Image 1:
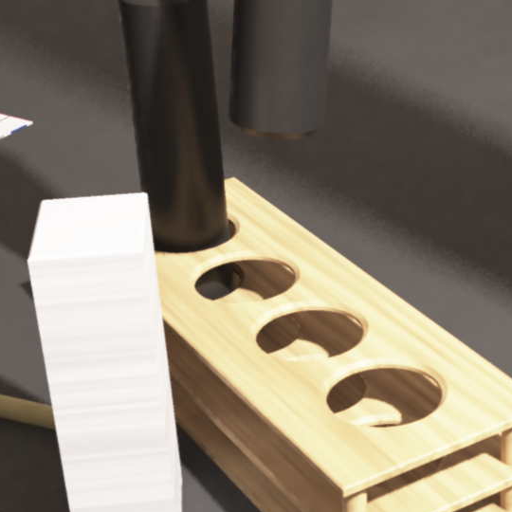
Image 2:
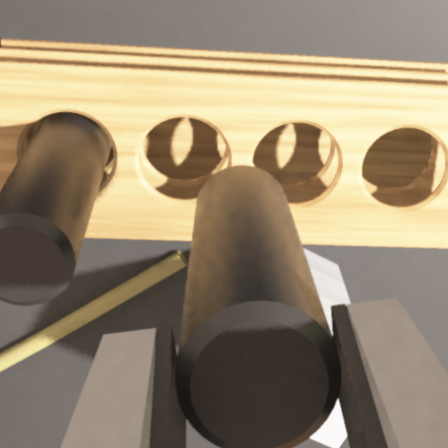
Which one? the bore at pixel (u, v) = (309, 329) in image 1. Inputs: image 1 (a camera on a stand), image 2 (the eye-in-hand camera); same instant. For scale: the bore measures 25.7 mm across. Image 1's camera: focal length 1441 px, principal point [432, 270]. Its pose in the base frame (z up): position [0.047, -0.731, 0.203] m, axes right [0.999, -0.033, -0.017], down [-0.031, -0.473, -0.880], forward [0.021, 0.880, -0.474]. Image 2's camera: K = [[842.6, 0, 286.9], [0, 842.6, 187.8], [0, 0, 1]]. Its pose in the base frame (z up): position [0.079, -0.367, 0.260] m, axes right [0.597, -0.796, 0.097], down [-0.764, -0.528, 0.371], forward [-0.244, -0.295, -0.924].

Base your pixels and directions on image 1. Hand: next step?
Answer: Swing the held peg's rear end 7° left and 6° to the near side, pivoting on its tip. Move the held peg 4.5 mm right and 18.1 mm to the near side. Then push it straight in.
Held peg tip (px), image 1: [275, 127]
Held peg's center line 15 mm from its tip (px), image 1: [279, 64]
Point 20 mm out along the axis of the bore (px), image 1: [304, 254]
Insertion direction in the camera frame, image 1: [0.02, 0.88, 0.47]
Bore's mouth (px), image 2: [295, 165]
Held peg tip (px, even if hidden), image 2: [241, 208]
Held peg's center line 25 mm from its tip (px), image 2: [244, 236]
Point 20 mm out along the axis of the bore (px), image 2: [303, 190]
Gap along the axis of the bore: 44.2 mm
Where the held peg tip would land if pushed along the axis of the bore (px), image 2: [234, 148]
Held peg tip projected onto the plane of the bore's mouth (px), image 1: [288, 293]
